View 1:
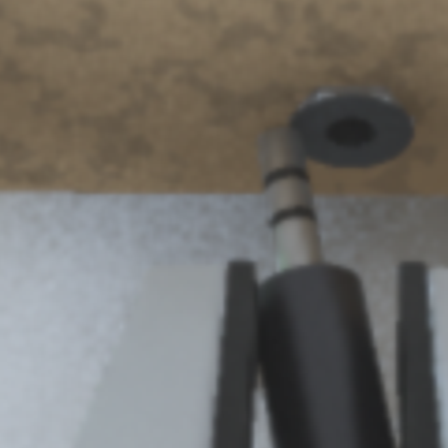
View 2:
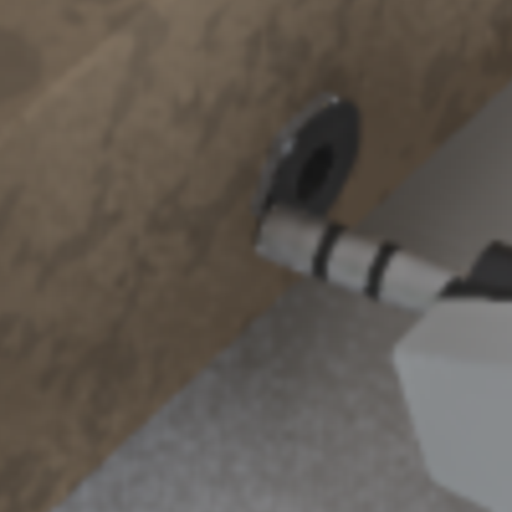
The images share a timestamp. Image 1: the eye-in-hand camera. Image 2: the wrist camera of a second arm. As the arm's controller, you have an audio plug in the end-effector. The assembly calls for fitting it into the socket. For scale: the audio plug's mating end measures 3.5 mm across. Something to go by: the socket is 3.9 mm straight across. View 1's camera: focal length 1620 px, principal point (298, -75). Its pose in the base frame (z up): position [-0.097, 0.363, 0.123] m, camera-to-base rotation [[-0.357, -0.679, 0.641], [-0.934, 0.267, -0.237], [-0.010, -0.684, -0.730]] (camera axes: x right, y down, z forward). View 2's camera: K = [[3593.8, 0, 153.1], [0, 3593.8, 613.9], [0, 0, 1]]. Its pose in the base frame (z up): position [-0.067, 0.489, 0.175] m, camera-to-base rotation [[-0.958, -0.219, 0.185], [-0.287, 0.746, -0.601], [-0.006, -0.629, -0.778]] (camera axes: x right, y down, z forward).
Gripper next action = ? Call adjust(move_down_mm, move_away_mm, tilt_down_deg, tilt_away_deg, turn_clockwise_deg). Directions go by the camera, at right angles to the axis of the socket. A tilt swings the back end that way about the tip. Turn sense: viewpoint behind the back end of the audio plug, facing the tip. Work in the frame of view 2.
adjust(-4.3, 3.6, 8, -6, 0)
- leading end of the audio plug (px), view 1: (277, 135)
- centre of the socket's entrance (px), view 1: (351, 132)
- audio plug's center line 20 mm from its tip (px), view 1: (320, 372)
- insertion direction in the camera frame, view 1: [0.02, -0.73, 0.68]
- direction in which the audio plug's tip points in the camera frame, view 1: [-0.15, -0.72, 0.68]
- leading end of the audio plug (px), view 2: (262, 226)
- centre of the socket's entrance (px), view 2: (314, 172)
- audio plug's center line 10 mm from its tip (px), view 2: (412, 282)
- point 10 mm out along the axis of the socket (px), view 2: (448, 244)
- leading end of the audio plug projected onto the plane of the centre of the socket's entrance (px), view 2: (258, 223)
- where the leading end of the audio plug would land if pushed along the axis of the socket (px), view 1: (277, 131)
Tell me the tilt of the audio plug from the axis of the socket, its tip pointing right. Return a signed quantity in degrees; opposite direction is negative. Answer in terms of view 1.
-10
